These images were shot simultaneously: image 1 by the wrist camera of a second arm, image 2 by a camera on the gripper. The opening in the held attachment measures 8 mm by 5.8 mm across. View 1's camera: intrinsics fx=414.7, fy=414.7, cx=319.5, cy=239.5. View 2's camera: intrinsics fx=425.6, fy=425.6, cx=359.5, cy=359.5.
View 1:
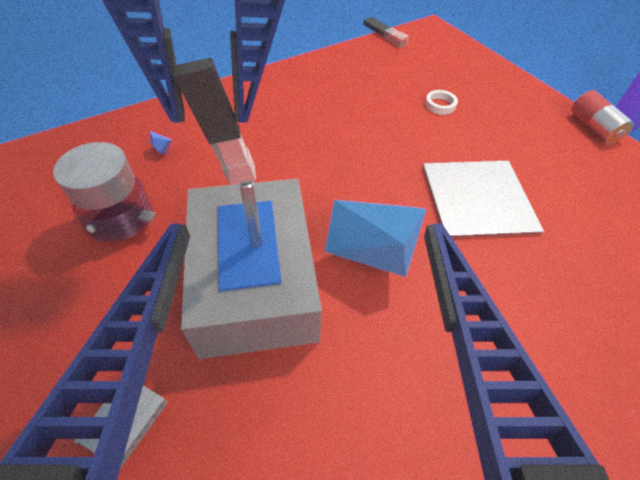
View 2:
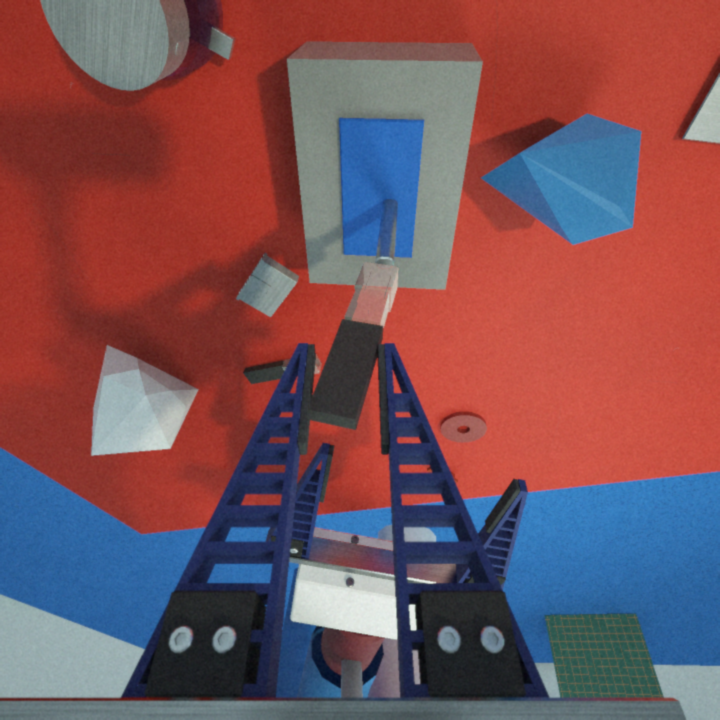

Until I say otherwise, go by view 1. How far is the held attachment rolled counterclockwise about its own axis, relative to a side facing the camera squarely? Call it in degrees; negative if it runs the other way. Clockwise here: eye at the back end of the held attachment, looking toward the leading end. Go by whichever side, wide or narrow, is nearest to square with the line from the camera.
-15.2
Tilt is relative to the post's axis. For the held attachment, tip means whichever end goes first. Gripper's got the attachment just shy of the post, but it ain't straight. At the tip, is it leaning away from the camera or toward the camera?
Away
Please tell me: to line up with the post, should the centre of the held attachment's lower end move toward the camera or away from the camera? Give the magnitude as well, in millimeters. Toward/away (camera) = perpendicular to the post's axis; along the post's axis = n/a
away, 1.0 mm
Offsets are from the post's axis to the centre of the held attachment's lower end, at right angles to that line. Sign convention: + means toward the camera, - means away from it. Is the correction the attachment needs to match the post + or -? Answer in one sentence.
The correction is -.
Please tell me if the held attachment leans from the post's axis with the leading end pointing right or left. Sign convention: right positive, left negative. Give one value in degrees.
9.6
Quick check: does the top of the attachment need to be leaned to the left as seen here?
No.
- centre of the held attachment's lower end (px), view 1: (242, 175)
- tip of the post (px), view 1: (246, 182)
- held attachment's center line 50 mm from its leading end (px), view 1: (207, 98)
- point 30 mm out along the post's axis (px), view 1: (238, 136)
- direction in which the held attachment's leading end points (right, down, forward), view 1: [0.11, 0.47, 0.88]
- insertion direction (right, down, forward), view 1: [-0.02, 0.60, 0.80]
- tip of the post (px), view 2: (384, 263)
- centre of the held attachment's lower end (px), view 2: (380, 275)
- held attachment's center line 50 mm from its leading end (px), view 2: (345, 379)
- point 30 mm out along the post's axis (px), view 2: (379, 310)
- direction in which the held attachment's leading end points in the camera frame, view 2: [0.25, -0.76, 0.60]
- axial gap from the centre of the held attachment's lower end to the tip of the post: 6.6 mm
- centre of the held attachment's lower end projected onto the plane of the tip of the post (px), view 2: (381, 265)
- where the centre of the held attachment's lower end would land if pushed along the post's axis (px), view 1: (244, 184)
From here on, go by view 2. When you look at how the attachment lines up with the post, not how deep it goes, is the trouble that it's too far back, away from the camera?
Yes
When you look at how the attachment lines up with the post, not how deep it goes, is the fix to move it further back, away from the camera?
No
